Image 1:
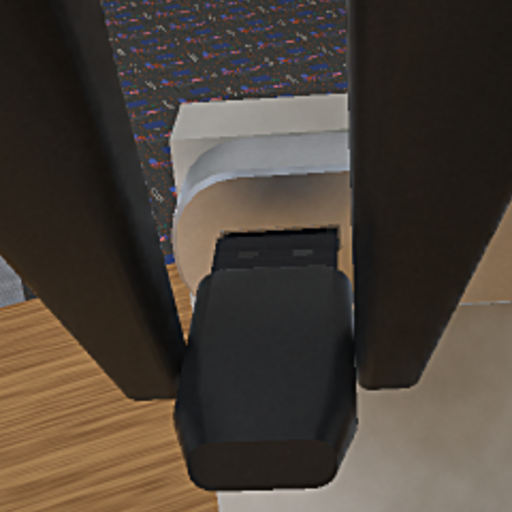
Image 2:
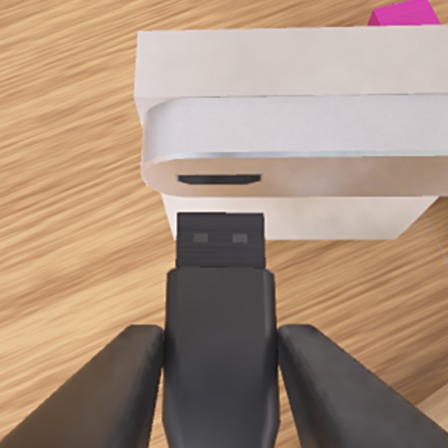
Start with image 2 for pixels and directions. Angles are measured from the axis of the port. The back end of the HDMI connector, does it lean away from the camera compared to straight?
Yes
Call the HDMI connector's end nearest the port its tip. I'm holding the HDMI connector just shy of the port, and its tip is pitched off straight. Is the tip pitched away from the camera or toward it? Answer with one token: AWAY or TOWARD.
TOWARD
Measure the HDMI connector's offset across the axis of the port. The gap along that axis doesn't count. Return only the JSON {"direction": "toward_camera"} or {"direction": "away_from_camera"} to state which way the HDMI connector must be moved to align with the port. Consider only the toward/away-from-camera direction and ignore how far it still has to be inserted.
{"direction": "away_from_camera"}
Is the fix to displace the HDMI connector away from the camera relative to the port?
Yes
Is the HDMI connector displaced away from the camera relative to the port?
No
